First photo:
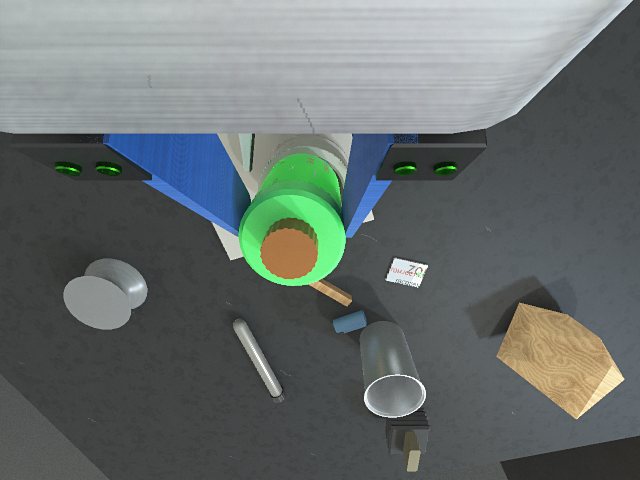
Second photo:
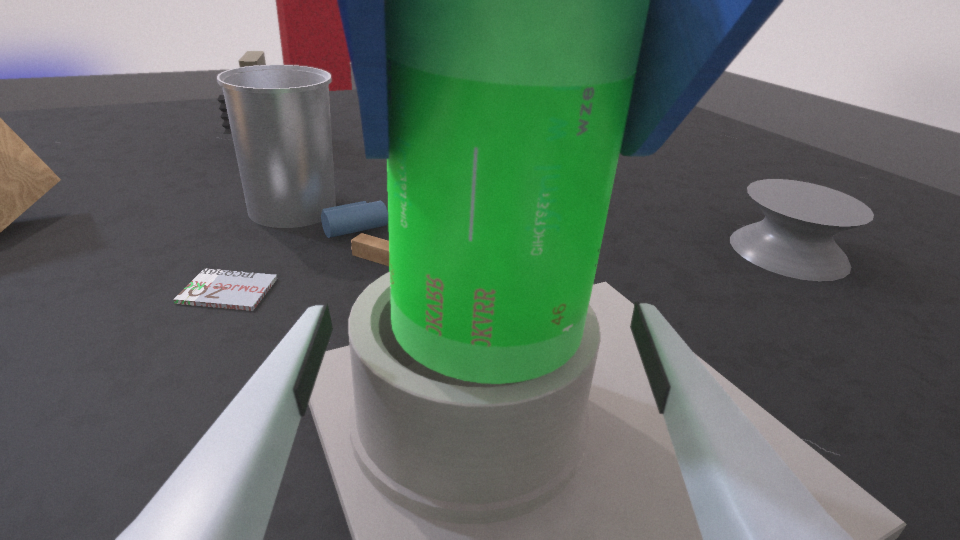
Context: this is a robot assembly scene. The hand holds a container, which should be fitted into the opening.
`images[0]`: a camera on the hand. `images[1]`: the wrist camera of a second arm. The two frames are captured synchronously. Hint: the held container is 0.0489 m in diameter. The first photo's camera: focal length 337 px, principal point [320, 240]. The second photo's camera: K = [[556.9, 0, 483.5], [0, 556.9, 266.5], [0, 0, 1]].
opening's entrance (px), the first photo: [306, 195]
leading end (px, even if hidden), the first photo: [302, 189]
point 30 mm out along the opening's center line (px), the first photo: [304, 211]
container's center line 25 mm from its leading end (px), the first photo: [300, 201]
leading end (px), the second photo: [486, 323]
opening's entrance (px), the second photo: [475, 315]
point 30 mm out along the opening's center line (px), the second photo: [481, 212]
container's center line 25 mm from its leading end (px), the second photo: [494, 238]
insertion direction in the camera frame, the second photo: [-0.06, 0.86, 0.51]
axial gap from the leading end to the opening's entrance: 0.5 mm
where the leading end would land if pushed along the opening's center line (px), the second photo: [486, 324]
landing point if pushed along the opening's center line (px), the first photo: [302, 189]
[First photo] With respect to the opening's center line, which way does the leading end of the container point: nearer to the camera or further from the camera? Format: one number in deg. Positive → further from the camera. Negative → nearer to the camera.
1
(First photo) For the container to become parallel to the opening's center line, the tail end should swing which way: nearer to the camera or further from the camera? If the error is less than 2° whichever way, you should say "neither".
neither
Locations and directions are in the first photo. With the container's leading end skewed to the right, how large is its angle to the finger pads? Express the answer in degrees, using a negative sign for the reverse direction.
1
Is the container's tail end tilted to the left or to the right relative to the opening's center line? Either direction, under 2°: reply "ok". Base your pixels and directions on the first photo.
ok
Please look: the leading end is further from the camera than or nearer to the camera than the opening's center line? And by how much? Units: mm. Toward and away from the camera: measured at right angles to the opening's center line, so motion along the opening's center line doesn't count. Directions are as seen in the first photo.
4.0 mm nearer
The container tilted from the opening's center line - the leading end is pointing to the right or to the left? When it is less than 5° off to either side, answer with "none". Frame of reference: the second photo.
none
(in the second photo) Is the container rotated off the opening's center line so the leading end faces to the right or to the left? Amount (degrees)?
1° left
